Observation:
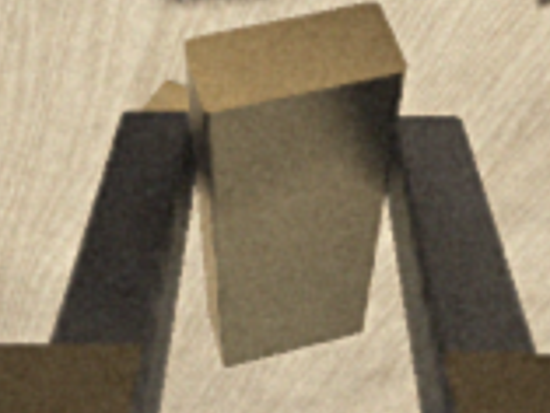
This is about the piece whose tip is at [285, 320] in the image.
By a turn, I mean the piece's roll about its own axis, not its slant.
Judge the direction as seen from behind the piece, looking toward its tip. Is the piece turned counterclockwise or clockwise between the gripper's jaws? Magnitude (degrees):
17 deg counterclockwise
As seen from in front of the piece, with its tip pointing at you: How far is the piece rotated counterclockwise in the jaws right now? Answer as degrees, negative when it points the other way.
-17
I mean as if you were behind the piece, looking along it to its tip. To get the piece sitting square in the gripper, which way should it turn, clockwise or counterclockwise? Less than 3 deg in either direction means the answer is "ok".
Clockwise
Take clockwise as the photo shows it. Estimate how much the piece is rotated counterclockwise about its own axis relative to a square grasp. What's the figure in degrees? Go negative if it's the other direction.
+17
